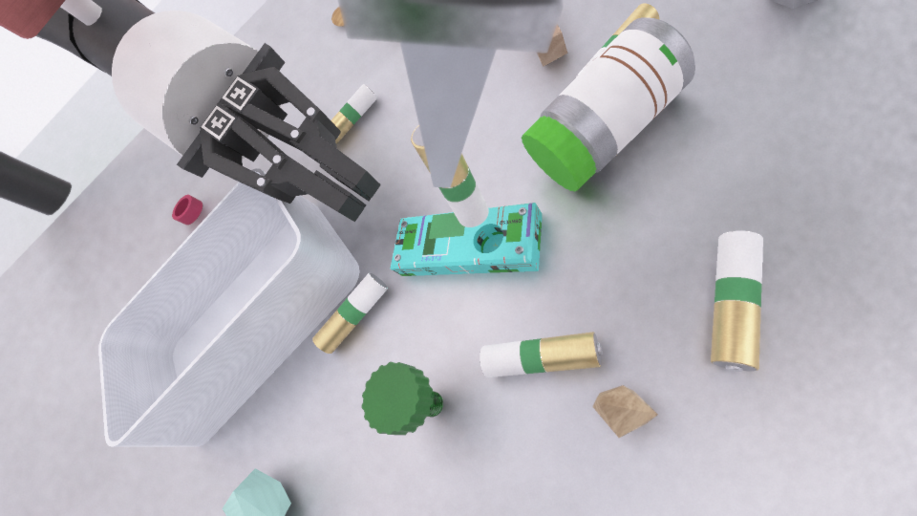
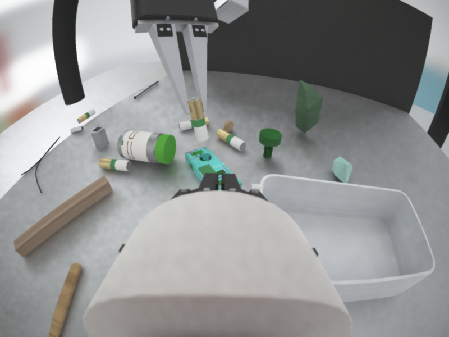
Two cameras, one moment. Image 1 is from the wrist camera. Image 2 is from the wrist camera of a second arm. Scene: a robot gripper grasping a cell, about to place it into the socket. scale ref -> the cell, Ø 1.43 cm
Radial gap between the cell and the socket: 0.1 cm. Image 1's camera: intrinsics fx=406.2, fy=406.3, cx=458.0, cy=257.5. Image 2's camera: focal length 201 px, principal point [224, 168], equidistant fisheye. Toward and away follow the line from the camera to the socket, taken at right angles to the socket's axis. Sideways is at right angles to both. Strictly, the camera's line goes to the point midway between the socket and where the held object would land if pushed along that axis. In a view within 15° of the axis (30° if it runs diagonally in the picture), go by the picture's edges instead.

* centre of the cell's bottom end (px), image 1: [473, 214]
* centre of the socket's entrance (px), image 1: [488, 238]
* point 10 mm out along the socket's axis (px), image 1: [480, 229]
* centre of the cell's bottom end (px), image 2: [202, 138]
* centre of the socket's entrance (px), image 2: [205, 157]
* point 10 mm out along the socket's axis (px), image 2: [204, 150]
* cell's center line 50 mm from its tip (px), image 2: [193, 98]
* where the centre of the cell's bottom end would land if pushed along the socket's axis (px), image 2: [204, 155]
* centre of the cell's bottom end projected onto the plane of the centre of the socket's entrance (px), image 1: [494, 237]
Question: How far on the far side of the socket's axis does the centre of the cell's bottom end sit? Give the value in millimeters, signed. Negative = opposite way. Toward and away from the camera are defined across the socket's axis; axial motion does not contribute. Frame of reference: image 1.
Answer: -2.3
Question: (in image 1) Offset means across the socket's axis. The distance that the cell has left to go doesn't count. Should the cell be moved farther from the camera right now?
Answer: Yes
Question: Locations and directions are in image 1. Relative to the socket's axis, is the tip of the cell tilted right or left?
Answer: left
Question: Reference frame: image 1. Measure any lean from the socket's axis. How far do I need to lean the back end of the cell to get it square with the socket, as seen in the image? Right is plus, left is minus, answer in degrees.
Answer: -8.9°
